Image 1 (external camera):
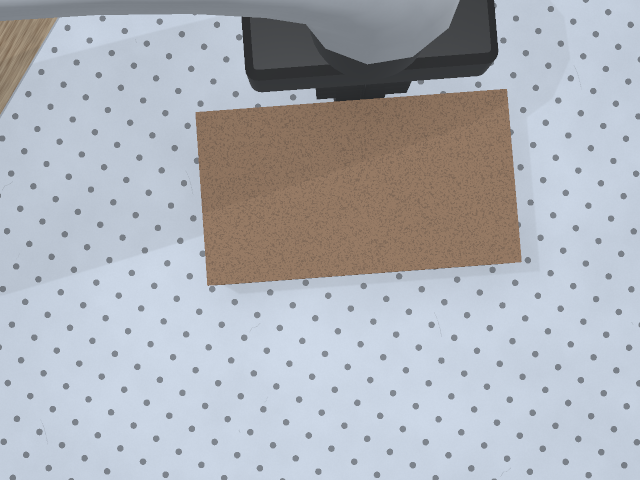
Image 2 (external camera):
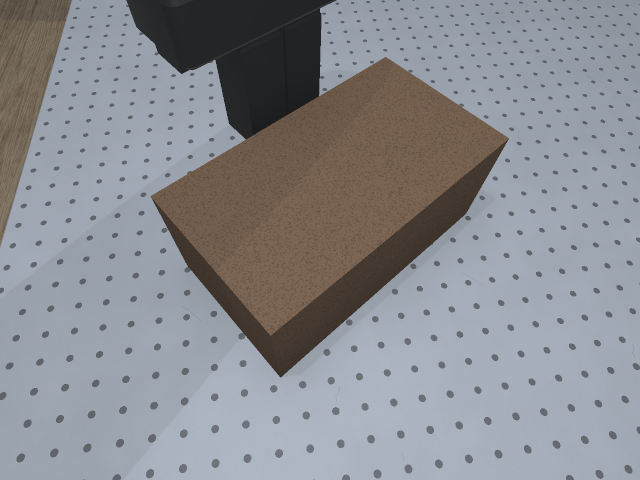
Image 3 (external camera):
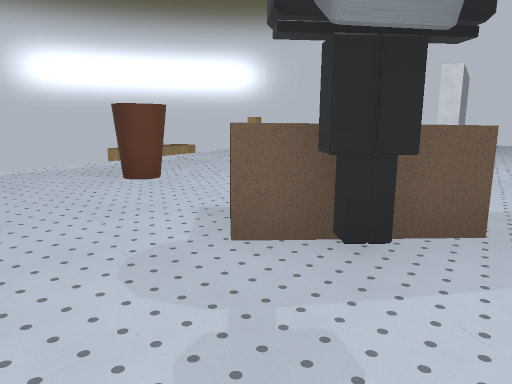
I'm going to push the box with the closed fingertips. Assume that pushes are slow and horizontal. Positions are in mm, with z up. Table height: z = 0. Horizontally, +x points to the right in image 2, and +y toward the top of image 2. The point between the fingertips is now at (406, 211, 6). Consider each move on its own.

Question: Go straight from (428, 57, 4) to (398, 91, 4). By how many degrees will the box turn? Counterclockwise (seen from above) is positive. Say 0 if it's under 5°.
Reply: -19

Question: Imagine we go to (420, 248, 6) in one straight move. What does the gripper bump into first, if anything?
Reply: Nothing

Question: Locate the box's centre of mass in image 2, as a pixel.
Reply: (336, 206)

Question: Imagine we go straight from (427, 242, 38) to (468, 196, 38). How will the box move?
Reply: It slides, and turns clockwise by about 20° (seen from above).

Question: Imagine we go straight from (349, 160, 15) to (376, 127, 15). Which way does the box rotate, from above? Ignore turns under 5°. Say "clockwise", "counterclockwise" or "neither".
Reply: counterclockwise

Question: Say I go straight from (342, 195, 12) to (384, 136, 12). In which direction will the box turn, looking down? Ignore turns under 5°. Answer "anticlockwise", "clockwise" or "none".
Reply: anticlockwise

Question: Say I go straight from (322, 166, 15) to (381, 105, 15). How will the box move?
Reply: It slides, and turns counterclockwise by about 25° (seen from above).

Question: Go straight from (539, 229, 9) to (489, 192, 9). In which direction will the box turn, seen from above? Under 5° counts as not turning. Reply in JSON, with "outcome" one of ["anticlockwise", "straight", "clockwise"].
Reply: {"outcome": "straight"}

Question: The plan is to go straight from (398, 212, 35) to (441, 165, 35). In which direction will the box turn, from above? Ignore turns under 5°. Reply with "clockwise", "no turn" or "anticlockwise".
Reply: no turn

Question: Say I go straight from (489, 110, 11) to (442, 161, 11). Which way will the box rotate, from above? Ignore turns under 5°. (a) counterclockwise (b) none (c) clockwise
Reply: b

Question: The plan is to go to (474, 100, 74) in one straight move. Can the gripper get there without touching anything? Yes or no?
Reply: No

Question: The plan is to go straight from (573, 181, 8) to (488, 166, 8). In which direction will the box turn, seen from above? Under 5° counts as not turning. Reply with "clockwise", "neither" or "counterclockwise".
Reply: counterclockwise

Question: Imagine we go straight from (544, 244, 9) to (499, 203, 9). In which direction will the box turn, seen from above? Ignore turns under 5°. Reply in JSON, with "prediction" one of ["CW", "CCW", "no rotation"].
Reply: {"prediction": "no rotation"}

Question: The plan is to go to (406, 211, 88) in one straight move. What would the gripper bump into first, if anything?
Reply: Nothing
